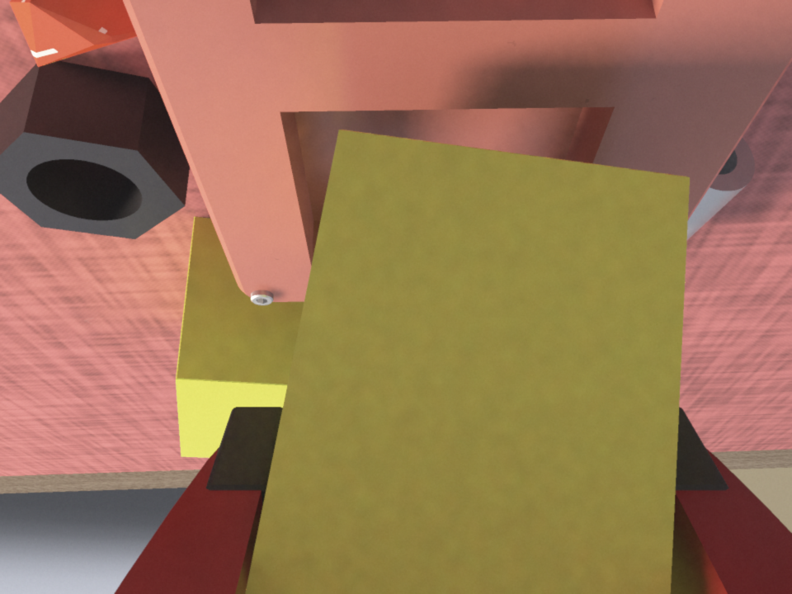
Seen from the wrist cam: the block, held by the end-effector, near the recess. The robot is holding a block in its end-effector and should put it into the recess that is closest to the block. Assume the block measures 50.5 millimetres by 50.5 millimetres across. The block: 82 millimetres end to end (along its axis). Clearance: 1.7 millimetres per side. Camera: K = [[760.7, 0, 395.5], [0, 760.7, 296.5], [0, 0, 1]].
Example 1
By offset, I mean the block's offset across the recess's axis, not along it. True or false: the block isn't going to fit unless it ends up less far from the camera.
False

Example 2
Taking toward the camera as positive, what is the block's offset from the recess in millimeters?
8.6 mm

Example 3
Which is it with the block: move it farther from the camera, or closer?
Move it farther from the camera, 8.6 mm.

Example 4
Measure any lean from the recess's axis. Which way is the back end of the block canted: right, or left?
It's canted left.

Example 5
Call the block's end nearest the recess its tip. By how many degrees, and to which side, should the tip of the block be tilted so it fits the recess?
11° to the left

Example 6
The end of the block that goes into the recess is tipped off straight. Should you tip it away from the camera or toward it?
away

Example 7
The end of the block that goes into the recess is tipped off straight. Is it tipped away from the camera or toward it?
toward

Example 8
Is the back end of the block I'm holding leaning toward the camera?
No.

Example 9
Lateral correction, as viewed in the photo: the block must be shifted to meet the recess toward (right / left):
Left

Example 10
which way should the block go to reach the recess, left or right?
left
